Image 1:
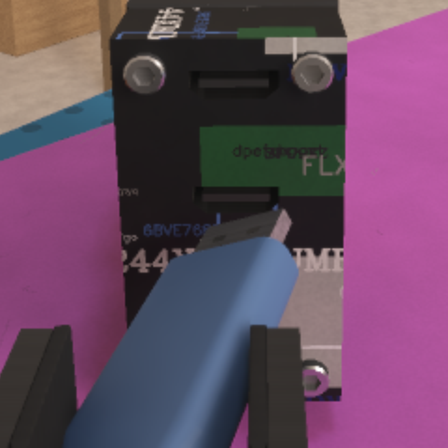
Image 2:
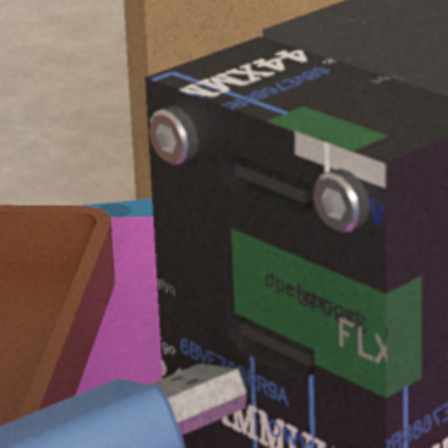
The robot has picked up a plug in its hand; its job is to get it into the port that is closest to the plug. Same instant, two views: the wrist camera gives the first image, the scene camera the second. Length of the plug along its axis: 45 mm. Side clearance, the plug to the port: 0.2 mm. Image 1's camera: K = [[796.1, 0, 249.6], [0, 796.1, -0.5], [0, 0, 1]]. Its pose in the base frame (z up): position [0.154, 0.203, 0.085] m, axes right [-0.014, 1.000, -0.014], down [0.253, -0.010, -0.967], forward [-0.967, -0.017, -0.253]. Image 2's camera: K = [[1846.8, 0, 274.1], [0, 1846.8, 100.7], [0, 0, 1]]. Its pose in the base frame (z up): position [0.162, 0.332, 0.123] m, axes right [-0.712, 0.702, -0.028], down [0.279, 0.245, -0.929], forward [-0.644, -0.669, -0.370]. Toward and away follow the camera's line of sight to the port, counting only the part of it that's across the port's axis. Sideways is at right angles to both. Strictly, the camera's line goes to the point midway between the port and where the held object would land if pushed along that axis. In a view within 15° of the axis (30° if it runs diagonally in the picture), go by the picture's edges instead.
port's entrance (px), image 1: (236, 200)
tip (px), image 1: (252, 228)
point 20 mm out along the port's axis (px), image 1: (231, 270)
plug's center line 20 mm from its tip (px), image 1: (203, 324)
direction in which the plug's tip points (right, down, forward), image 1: [0.32, -0.39, 0.86]
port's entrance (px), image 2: (269, 347)
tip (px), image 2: (226, 384)
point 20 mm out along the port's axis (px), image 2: (136, 415)
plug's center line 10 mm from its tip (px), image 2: (143, 419)
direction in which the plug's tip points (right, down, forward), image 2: [0.88, -0.32, 0.34]
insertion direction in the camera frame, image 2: [0.71, -0.28, 0.64]
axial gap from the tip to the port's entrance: 9.3 mm
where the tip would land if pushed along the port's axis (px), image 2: (287, 353)
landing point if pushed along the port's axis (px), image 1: (252, 198)
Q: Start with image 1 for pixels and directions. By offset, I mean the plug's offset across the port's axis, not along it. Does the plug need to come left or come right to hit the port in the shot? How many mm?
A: Left, 2.8 mm
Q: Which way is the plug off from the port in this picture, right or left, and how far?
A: Right, 2.8 mm
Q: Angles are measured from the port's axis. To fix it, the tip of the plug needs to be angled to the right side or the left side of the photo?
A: It needs to be angled to the left side.
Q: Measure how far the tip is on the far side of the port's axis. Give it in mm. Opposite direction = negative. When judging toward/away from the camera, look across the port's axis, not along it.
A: -0.4
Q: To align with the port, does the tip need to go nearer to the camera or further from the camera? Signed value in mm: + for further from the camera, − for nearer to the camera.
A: 0.4
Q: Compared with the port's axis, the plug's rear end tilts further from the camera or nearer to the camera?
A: further
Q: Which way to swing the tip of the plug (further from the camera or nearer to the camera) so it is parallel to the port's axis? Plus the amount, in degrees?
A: further, 10°
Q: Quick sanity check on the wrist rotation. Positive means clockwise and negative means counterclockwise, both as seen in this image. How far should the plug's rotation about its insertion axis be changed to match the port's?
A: 27°
